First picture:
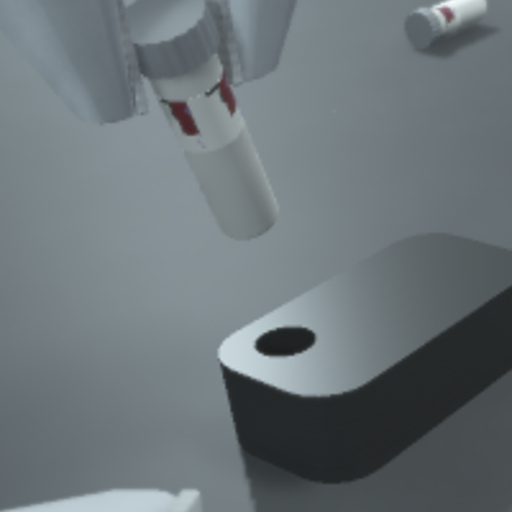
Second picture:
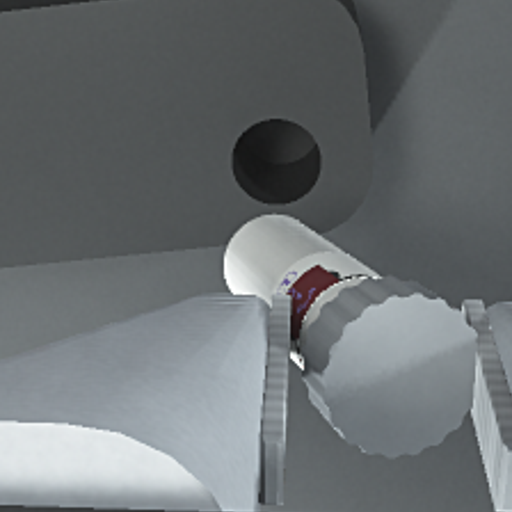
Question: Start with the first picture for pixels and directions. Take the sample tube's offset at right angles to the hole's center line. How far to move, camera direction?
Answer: 4 mm toward the camera.
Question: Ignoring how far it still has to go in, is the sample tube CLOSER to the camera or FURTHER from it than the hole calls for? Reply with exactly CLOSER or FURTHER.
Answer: FURTHER
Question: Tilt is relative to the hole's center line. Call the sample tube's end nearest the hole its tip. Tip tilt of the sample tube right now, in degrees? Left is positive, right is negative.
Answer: -10°
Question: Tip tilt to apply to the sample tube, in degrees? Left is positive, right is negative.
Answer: +10°
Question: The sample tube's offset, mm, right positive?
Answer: -2 mm
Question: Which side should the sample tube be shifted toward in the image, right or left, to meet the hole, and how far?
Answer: Right, 2 mm
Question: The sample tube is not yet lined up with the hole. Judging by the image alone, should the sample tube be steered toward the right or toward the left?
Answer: Toward the right
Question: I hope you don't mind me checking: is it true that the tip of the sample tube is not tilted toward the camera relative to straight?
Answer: Yes
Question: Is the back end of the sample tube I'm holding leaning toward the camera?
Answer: Yes.
